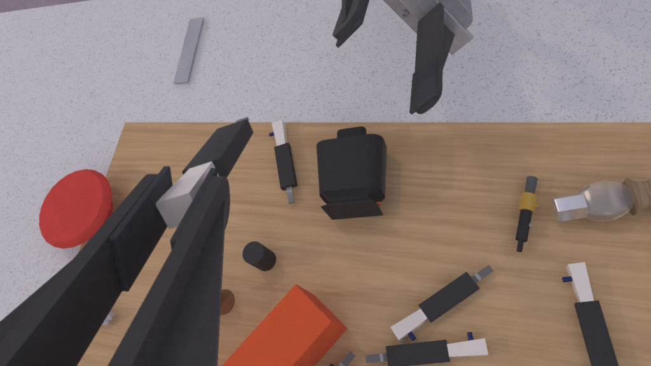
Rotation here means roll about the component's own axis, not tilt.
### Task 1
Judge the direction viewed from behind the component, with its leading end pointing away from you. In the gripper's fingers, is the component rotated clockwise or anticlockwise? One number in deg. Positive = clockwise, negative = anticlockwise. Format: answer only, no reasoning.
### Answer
-21

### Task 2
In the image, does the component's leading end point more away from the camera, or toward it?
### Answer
away

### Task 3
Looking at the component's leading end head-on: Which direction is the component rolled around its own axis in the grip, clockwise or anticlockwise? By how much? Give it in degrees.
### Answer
clockwise, 21 deg
